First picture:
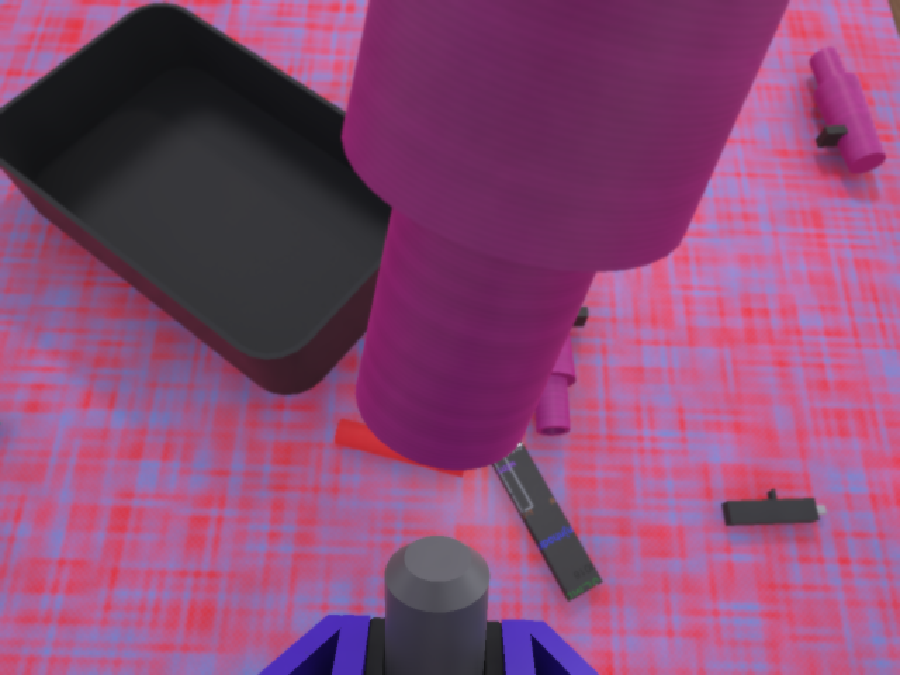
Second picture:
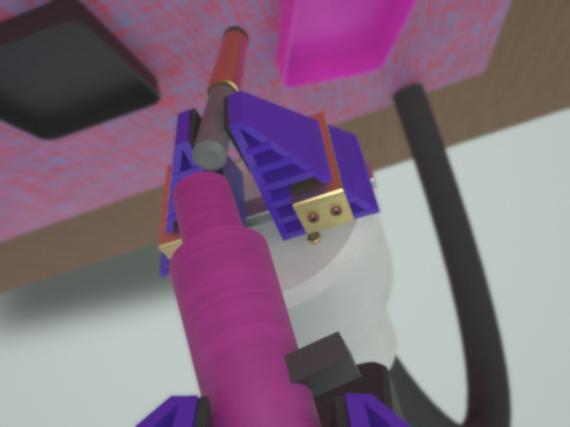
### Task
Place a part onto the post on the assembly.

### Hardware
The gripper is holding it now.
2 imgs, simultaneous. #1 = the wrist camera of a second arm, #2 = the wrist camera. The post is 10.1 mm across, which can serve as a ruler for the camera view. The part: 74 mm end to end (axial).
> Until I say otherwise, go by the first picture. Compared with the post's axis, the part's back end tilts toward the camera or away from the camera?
Toward

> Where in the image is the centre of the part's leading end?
(441, 402)

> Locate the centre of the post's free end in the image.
(437, 557)

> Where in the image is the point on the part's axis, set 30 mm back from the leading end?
(553, 55)

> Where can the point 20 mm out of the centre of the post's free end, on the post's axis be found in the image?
(443, 368)

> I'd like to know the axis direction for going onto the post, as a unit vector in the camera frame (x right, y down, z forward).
[-0.03, 0.91, 0.41]

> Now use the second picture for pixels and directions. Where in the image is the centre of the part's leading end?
(201, 192)

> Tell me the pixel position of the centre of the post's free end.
(208, 159)

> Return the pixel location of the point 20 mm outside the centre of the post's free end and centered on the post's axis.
(200, 198)

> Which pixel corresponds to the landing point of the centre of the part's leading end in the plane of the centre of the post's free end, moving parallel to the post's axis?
(208, 159)

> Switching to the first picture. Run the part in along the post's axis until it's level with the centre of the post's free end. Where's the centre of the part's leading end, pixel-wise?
(437, 559)

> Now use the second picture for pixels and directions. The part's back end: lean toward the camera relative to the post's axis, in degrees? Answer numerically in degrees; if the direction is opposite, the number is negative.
-6

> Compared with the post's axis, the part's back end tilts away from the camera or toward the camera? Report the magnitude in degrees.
Away, 6 deg

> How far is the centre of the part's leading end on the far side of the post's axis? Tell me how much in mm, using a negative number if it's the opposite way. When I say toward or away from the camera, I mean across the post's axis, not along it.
0
